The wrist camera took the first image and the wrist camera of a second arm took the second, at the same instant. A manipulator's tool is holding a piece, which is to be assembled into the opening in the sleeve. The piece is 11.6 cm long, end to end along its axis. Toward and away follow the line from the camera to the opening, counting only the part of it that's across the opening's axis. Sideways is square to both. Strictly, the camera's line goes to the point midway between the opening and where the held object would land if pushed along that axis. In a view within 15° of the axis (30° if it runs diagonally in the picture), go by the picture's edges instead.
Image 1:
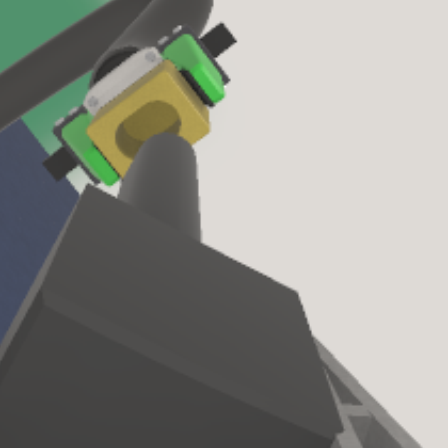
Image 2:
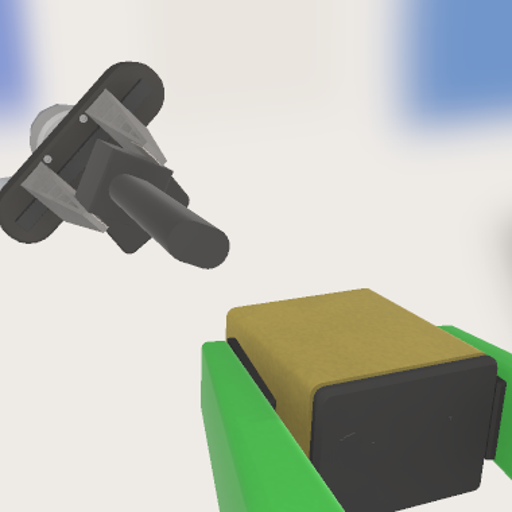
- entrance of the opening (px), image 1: (147, 130)
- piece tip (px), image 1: (158, 176)
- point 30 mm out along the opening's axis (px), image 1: (141, 154)
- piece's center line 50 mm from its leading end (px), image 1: (148, 251)
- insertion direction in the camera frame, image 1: [0.02, -0.20, 0.98]
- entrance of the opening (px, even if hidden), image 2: (297, 353)
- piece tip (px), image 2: (199, 245)
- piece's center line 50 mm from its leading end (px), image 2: (152, 208)
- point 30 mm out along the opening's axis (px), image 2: (232, 297)
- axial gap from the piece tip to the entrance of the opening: 70 mm
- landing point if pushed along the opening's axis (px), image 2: (333, 346)
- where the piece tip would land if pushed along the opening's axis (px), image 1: (168, 115)
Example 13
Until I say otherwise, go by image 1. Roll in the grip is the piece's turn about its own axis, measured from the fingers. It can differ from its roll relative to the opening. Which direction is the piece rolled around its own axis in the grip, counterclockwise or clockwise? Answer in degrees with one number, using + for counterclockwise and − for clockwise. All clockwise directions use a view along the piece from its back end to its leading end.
-21
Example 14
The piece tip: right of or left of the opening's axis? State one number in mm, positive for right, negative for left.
7
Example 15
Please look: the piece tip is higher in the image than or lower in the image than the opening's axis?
higher
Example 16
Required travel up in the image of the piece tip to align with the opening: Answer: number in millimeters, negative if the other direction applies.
-5
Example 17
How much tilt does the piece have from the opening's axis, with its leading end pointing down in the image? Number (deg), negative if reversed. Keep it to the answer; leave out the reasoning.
1
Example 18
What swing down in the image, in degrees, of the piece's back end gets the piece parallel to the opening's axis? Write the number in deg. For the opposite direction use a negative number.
1
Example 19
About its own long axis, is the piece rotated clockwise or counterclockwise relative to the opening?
counterclockwise
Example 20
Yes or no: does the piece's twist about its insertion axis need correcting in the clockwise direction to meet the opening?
Yes
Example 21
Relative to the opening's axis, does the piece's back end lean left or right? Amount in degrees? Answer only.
right, 1 degree
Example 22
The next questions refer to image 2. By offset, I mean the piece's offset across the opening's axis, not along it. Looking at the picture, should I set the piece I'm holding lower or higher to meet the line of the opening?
lower
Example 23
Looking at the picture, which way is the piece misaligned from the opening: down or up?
Up
